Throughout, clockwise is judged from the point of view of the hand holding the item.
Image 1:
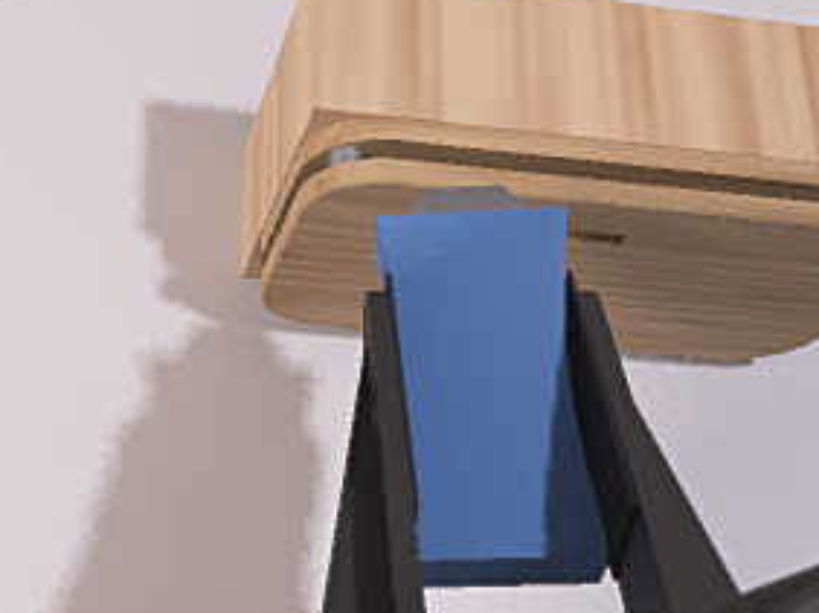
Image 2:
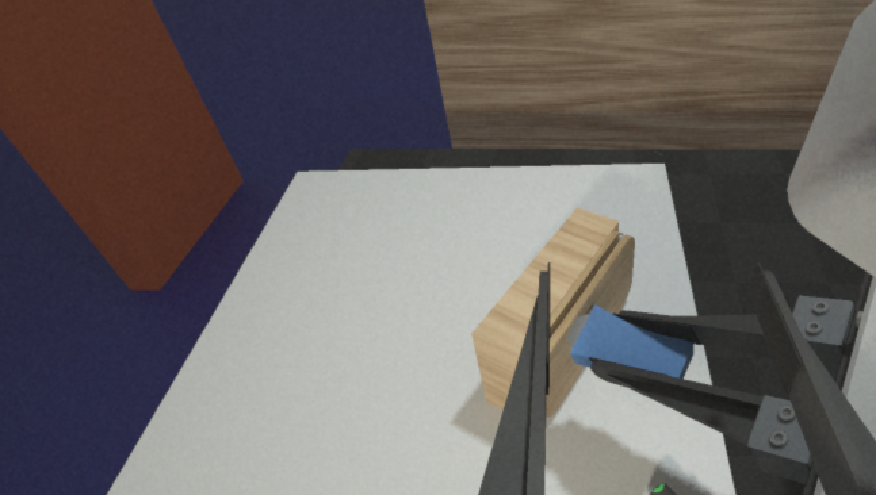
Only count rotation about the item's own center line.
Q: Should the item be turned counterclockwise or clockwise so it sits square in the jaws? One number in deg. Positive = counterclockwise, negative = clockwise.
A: -6
